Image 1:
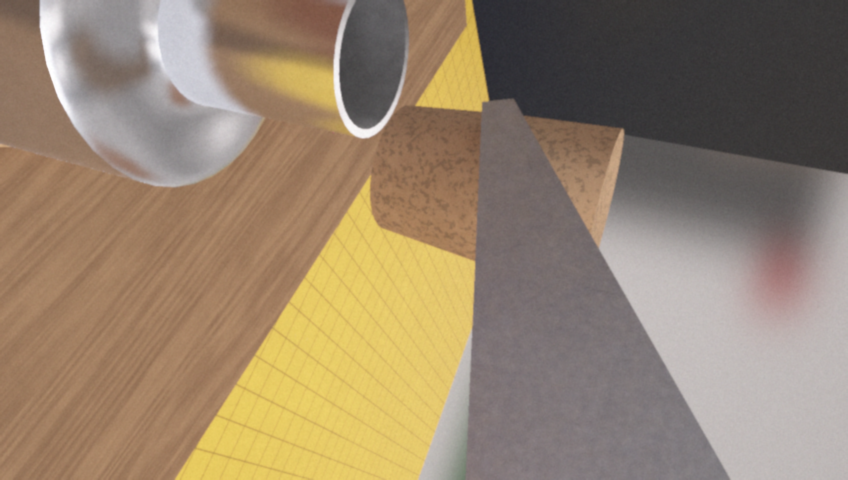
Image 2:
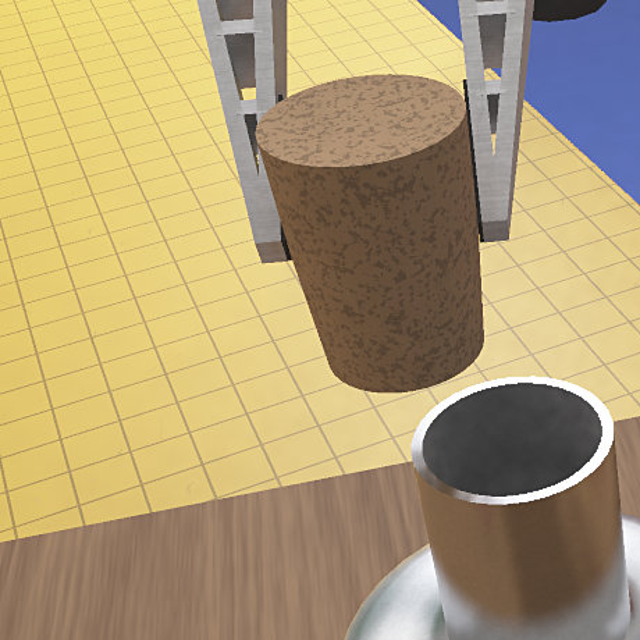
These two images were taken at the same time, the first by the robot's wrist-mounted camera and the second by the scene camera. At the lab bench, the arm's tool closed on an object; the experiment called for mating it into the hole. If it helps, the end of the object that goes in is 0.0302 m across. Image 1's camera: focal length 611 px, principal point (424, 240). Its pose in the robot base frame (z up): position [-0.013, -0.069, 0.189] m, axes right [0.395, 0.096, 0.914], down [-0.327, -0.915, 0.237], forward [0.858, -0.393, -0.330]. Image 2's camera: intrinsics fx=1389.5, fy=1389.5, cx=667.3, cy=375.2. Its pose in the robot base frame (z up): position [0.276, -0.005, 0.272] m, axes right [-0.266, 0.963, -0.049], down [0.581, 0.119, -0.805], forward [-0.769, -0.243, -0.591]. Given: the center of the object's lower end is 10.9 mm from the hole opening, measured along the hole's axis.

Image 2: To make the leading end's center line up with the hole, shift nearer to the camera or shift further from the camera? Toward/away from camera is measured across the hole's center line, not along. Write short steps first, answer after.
Image 2: leading end at (406, 346), hole at (512, 436)
Image 1: leading end at (399, 168), hole at (375, 58)
Let g be the gap along the axis, d the offset away from image 2's camera, and s the offset to the right in image 2
s ≈ -15.0 mm
In image 2 it looks 18.0 mm out along the axis: 0.79 g + 0.62 d + 0.02 s = 18.0
In image 1 it looks 7.9 mm out along the axis: 0.89 g - 0.37 d - 0.27 s = 7.9
Solving: g = 10.8 mm, d = 15.7 mm
Answer: nearer

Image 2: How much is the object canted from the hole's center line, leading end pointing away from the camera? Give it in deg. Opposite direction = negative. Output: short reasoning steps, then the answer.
If it were straight, the object would be seen about 56° from end-on
It's seen about 56° from end-on
Its rear end leans 56 - 56 = 0°
Answer: 0
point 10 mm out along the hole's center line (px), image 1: (417, 65)
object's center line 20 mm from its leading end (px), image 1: (488, 188)
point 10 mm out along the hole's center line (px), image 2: (505, 389)
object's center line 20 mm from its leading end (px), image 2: (386, 246)
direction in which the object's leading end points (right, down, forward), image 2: [0.05, 0.81, 0.59]
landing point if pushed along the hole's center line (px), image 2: (416, 397)
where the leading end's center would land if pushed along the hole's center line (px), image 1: (354, 158)
